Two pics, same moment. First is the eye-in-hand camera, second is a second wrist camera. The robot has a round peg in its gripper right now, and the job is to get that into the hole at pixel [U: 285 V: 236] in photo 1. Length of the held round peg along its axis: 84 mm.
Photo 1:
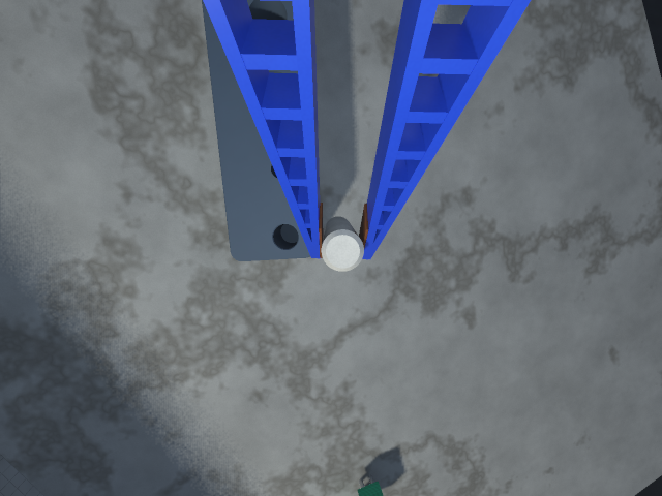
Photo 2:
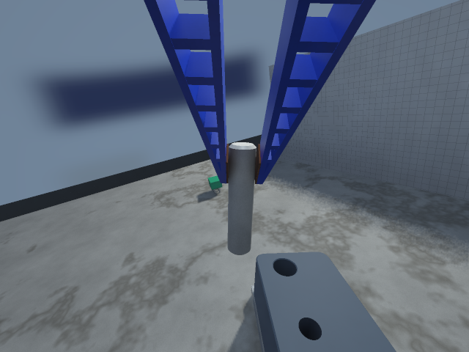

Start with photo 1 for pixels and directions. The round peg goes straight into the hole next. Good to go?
No. Shift the round peg 41.4 mm to the left and 8.6 mm toward the bottom of the picture. Then slide it straight in.
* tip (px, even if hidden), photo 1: (338, 229)
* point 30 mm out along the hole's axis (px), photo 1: (279, 242)
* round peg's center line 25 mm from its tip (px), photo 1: (339, 233)
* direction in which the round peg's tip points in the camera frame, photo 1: [0.00, -0.18, 0.98]
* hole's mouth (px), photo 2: (284, 266)
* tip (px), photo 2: (239, 249)
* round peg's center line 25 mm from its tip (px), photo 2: (240, 221)
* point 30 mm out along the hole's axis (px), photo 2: (288, 238)
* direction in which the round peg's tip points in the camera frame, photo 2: [-0.02, 0.95, 0.32]
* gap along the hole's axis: 25.5 mm
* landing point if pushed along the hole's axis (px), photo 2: (238, 274)
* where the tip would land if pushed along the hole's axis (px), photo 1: (337, 226)
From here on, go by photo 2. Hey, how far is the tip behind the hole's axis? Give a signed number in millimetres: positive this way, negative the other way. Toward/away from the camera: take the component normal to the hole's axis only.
-16.8
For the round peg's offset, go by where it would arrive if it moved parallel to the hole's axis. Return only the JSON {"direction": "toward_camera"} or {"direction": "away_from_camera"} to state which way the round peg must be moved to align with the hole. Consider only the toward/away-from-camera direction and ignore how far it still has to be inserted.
{"direction": "away_from_camera"}
